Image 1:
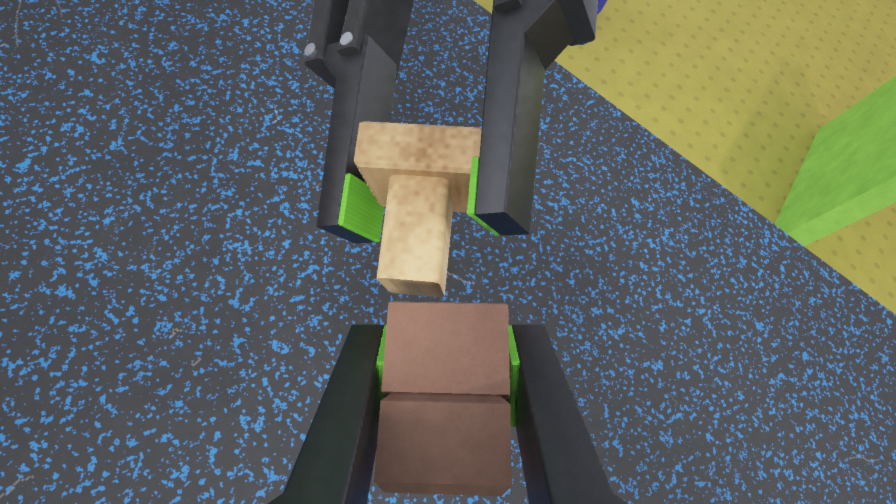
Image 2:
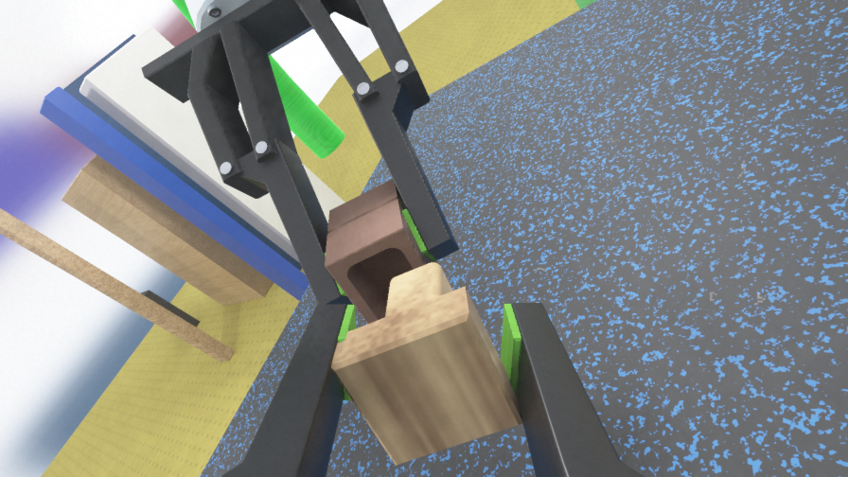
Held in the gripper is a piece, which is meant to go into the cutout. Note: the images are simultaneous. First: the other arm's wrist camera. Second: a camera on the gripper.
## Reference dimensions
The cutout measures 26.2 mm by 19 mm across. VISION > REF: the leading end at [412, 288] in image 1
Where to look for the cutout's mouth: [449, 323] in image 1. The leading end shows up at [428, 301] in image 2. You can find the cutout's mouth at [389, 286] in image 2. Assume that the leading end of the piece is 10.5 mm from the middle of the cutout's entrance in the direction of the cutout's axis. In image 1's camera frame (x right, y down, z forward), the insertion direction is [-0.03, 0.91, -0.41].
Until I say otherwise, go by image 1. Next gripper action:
Swing the piece's tail end 3° left and 10° away from the camera, pivoting on its leading end. Shift the piece 10.2 mm right and 4.3 mm towards the camera. Then guide it straight in.
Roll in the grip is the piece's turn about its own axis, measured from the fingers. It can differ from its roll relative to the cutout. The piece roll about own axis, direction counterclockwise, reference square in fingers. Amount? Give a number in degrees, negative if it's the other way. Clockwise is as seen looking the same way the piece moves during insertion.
24
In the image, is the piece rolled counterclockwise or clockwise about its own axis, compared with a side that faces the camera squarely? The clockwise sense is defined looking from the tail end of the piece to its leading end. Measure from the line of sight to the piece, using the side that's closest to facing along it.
Clockwise
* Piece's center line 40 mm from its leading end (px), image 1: [427, 152]
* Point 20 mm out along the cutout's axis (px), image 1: [451, 251]
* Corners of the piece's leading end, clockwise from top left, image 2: [387, 280], [437, 259], [468, 322], [420, 340]
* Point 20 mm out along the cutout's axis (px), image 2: [394, 329]
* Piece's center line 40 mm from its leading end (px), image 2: [429, 396]
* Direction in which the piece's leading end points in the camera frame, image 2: [0.01, -0.40, 0.92]
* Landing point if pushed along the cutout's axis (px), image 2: [424, 281]
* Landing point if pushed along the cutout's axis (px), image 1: [410, 325]
